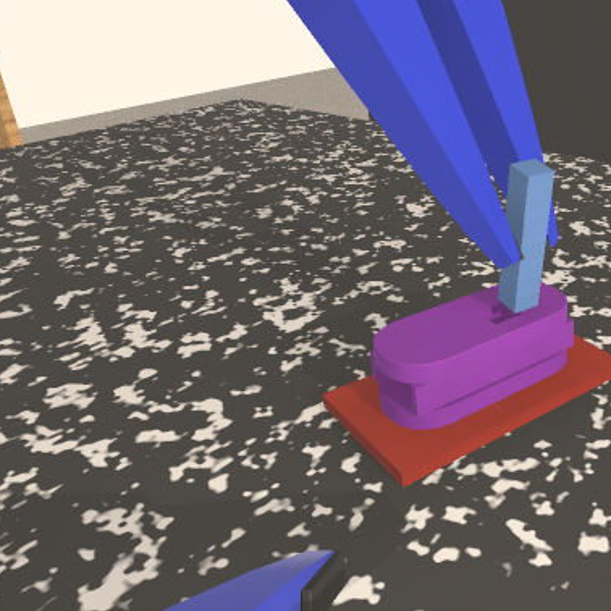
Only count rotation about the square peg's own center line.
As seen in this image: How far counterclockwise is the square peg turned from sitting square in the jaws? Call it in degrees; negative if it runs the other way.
-12
